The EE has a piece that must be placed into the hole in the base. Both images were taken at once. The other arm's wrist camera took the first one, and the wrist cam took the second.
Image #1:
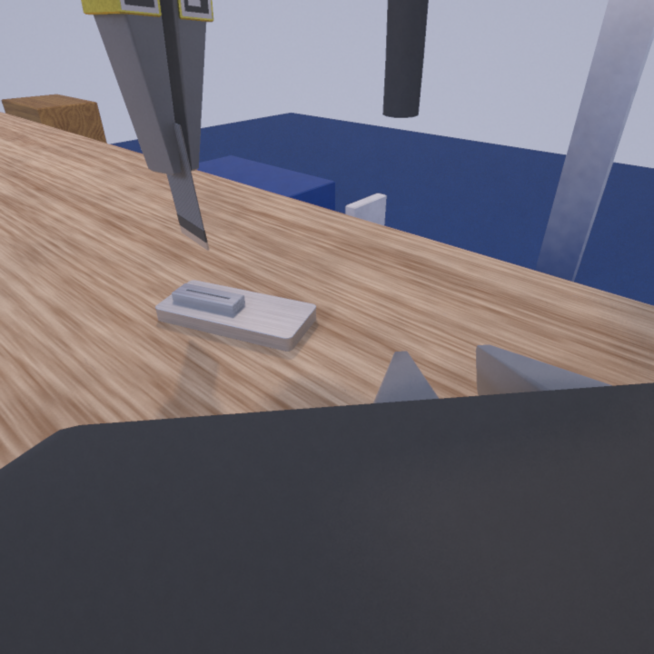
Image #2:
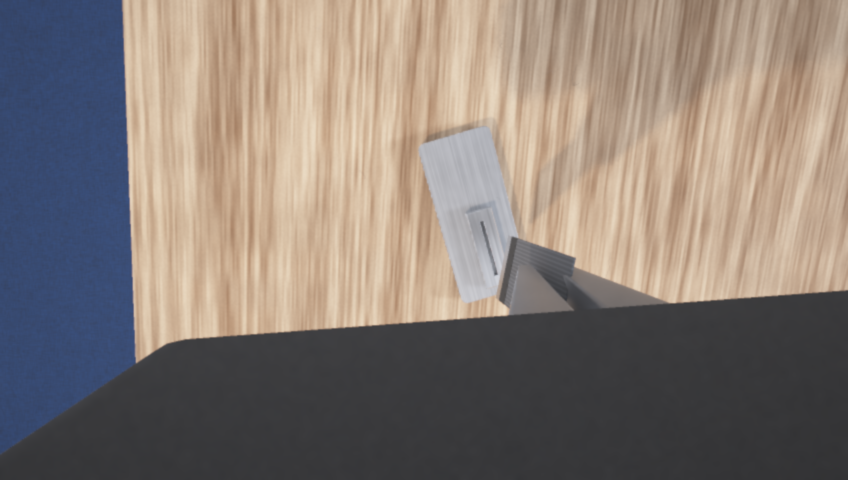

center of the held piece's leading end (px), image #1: [195, 240]
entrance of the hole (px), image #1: [207, 293]
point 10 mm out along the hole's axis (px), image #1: [204, 275]
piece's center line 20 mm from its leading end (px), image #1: [185, 201]
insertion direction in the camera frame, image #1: [0.00, 0.84, 0.55]
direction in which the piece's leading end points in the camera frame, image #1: [0.04, 0.77, 0.63]
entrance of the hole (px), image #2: [489, 248]
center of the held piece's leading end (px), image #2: [503, 266]
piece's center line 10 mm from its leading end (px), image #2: [511, 271]
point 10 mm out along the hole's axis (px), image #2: [493, 252]
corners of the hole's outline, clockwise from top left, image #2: [480, 221], [483, 220], [498, 275], [494, 275]
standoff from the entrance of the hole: 28.0 mm
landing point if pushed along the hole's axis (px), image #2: [490, 253]
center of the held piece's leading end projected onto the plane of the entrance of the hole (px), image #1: [203, 292]
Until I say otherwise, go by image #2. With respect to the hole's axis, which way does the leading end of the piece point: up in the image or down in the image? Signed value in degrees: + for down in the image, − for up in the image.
2
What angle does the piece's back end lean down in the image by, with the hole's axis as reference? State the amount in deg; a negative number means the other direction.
-2
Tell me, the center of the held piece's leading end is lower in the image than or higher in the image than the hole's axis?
lower
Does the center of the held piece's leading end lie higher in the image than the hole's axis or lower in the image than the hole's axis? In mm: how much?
2.3 mm lower
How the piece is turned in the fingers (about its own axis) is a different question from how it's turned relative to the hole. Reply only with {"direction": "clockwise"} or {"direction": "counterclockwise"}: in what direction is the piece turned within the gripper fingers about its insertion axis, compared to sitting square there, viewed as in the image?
{"direction": "clockwise"}
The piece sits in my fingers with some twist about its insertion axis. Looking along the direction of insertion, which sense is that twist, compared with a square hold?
Clockwise
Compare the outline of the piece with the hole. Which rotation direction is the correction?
Counterclockwise
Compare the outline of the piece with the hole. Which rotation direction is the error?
Clockwise
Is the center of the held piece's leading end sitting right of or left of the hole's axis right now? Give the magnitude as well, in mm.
0.6 mm right
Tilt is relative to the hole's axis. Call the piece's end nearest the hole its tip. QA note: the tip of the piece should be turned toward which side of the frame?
Right
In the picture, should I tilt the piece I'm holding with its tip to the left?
No
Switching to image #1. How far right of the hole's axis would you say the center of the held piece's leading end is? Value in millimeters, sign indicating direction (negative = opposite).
-1.9
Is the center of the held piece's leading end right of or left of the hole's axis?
left
